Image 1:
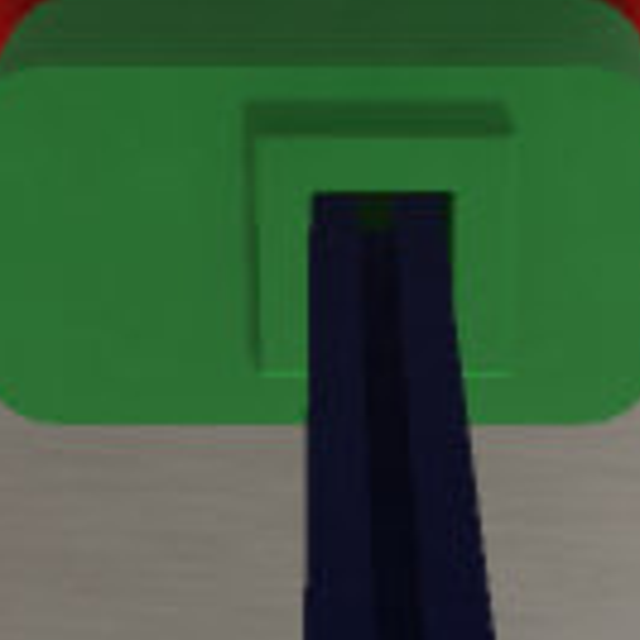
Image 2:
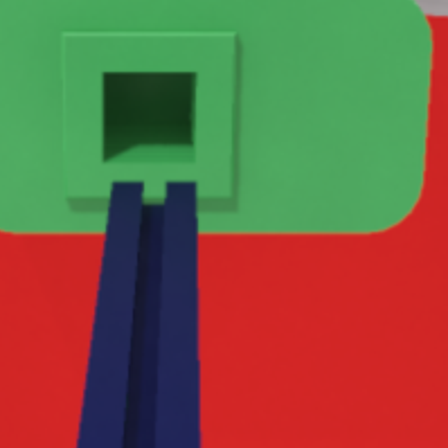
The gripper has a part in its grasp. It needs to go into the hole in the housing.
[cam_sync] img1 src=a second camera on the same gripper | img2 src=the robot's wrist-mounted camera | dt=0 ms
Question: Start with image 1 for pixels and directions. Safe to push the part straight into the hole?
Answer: No. Move the part 0.7 mm to the right and 6.8 mm away from the viewer. Then guide it straight in.
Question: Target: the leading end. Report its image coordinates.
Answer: (375, 256)
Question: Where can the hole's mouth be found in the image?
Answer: (383, 257)
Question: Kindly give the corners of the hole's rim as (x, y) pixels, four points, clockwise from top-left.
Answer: (312, 190), (454, 190), (453, 323), (314, 323)
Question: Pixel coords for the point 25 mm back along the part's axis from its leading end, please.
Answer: (381, 376)
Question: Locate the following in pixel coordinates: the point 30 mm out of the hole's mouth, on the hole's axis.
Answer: (380, 380)
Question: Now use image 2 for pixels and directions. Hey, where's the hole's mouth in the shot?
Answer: (149, 118)
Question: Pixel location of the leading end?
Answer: (154, 221)
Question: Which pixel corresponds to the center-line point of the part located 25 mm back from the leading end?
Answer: (150, 294)
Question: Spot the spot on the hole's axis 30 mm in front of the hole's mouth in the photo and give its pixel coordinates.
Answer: (151, 192)
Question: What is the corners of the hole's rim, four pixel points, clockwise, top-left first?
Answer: (101, 72), (196, 72), (195, 163), (102, 163)
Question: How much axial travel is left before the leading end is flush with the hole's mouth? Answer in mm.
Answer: 20.6 mm
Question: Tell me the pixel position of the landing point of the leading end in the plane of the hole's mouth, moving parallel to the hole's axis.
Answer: (152, 169)
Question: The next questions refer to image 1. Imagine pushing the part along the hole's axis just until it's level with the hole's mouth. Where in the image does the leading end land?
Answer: (377, 181)
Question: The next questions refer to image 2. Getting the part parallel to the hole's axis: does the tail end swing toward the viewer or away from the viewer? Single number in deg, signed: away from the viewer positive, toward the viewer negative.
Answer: 1.4
